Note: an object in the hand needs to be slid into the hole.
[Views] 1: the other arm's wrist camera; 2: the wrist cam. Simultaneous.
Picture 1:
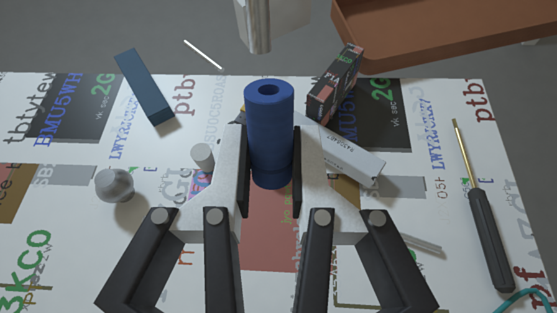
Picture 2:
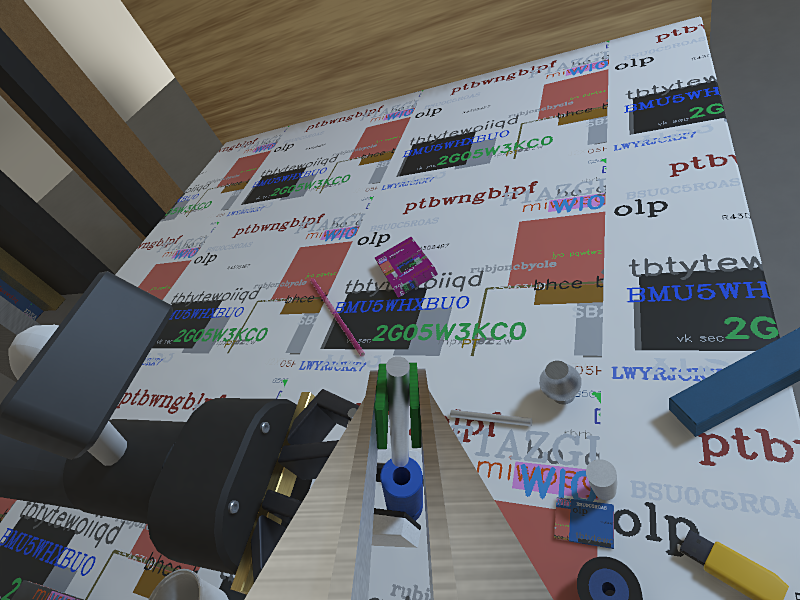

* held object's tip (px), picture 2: (400, 458)
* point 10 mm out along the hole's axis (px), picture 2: (400, 465)
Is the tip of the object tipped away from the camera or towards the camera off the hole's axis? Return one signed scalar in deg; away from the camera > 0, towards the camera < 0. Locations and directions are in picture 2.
-0.5
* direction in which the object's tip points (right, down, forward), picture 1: [0.03, 0.76, 0.65]
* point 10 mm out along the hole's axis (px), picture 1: (267, 56)
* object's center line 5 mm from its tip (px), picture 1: (259, 30)
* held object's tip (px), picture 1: (260, 50)
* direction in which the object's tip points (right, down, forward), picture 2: [0.02, 0.63, 0.77]
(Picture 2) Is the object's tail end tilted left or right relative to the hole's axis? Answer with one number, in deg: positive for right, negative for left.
1.7
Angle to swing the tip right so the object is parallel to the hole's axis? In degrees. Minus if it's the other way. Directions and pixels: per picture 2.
1.7
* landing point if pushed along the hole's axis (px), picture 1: (262, 90)
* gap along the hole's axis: 12.0 mm
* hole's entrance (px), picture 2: (401, 475)
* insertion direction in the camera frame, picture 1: [0.01, 0.74, 0.67]
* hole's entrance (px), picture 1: (268, 89)
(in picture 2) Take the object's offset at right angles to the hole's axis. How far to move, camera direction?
1.8 mm toward the camera.
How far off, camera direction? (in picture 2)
1.8 mm too far from the camera.
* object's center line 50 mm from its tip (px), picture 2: (398, 385)
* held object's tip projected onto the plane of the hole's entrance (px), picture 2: (401, 470)
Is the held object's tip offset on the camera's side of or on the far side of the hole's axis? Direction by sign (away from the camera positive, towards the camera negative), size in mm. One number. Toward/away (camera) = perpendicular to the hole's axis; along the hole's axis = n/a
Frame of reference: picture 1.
-0.2
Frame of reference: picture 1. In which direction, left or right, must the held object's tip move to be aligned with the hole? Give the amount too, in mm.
right, 1.8 mm
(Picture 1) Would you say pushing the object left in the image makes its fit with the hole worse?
Yes
